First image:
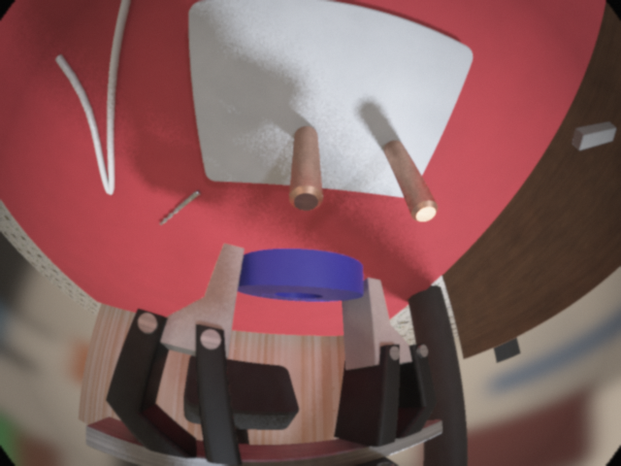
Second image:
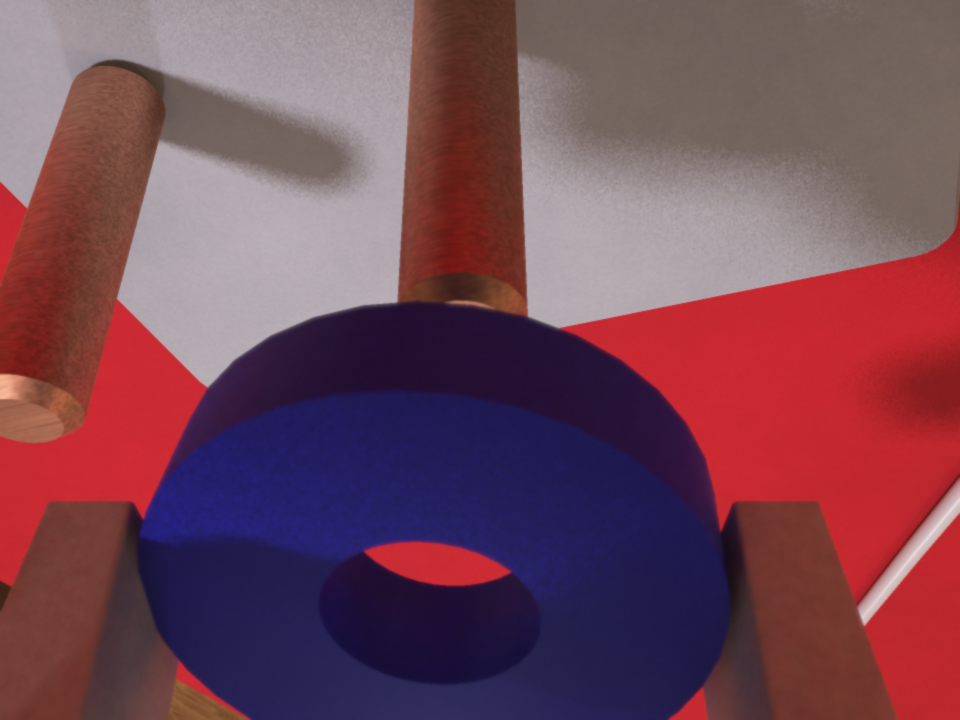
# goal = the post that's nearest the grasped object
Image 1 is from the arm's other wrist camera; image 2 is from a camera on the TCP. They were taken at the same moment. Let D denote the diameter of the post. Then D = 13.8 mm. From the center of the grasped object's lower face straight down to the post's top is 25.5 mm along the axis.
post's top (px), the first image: (306, 202)
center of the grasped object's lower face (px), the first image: (300, 267)
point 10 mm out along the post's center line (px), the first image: (306, 220)
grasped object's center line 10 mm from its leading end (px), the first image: (298, 295)
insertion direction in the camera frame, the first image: [-0.01, -0.78, 0.63]
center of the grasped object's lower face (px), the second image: (443, 519)
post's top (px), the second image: (462, 330)
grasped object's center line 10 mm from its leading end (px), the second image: (429, 617)
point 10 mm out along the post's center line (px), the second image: (461, 411)
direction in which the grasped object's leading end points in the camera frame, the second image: [0.08, -0.61, 0.78]
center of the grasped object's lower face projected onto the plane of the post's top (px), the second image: (448, 282)
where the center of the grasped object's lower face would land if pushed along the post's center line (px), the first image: (301, 215)
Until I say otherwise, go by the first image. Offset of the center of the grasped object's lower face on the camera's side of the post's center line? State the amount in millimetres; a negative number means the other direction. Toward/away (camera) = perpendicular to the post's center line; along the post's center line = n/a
-7.5
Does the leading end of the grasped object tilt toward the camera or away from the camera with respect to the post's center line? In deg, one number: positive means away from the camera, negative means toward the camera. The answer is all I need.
-17
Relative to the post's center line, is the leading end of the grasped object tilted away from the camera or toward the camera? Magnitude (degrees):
toward, 17°
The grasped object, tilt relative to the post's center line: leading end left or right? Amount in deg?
right, 2°
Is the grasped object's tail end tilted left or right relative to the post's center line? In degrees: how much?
left, 2°
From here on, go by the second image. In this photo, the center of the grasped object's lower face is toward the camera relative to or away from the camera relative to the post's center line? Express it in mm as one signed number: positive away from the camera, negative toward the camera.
-7.6
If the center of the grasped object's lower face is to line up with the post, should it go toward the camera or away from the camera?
away
